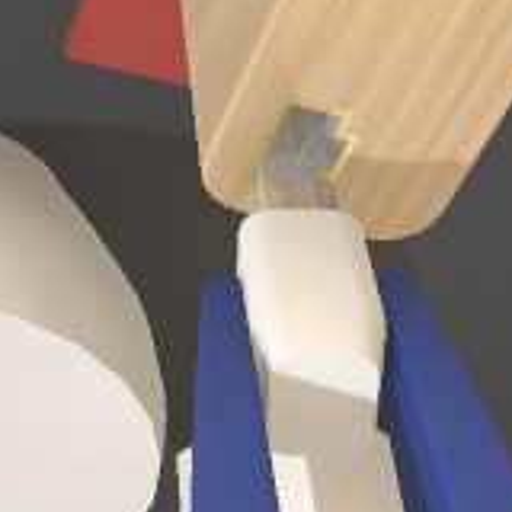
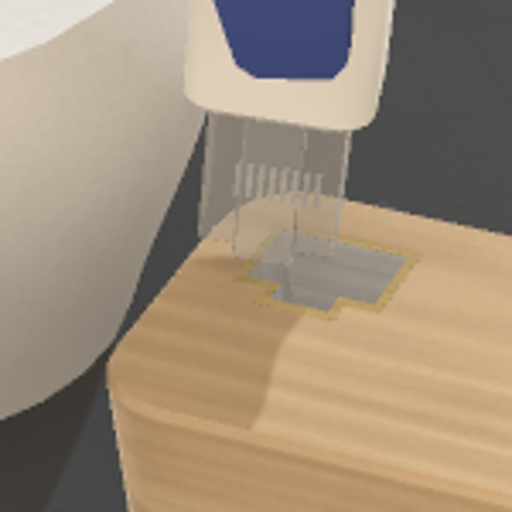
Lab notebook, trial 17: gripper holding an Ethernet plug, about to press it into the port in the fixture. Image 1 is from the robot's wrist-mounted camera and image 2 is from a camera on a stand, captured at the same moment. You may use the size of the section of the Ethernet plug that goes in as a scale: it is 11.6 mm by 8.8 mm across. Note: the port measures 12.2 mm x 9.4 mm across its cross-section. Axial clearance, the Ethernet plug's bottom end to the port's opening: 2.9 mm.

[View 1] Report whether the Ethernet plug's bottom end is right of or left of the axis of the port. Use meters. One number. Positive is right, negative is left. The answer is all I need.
-0.0027
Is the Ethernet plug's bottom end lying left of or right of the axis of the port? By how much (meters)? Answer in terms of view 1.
left, 0.0027 m
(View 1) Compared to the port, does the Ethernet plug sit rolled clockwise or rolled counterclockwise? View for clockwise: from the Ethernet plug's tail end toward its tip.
counterclockwise
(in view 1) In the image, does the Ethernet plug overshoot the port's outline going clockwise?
No.
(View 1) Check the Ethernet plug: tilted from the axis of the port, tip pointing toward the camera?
no
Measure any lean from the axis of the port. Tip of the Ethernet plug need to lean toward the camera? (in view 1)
Yes
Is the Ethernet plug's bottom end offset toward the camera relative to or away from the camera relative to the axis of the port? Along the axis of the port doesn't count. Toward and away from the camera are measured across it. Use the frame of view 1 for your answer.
away
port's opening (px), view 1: (296, 146)
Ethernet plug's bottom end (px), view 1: (284, 194)
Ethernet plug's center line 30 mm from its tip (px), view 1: (313, 356)
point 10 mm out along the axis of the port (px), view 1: (309, 203)
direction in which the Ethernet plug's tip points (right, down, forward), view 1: [0.03, -0.42, 0.91]
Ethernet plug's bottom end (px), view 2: (269, 227)
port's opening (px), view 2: (328, 266)
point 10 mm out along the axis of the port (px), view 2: (317, 173)
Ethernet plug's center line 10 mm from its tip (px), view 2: (279, 131)
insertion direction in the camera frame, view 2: [0.04, 0.77, 0.64]
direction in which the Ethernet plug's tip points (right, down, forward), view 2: [-0.14, 0.78, 0.61]
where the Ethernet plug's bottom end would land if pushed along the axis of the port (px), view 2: (273, 254)
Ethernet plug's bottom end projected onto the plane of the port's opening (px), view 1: (280, 178)
